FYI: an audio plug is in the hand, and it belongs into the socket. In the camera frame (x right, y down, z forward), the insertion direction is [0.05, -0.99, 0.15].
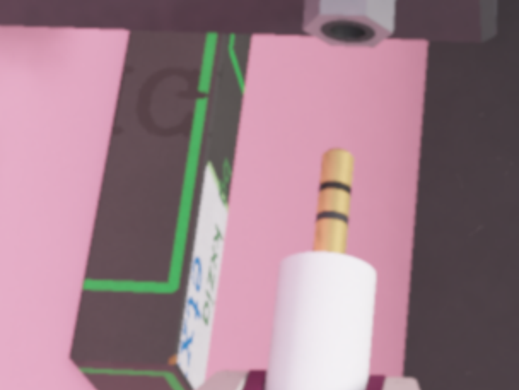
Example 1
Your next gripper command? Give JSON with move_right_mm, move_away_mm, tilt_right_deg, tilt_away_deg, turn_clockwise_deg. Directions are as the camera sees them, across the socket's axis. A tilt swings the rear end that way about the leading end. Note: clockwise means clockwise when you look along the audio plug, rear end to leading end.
{"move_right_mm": 0.2, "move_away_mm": -1.0, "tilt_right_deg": 2, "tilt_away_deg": 10, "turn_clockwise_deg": 0}
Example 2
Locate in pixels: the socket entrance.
(347, 31)
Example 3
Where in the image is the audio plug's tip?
(338, 153)
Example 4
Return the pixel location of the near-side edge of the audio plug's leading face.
(338, 148)
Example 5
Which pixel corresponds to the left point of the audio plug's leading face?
(327, 152)
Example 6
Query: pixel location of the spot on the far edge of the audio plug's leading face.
(338, 158)
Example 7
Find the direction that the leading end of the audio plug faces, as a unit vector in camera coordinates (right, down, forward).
[0.05, -0.95, 0.32]
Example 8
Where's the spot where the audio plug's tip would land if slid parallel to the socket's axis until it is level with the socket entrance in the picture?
(345, 34)
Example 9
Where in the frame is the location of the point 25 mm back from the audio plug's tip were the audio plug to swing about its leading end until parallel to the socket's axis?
(323, 380)
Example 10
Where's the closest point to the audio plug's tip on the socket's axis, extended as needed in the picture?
(340, 150)
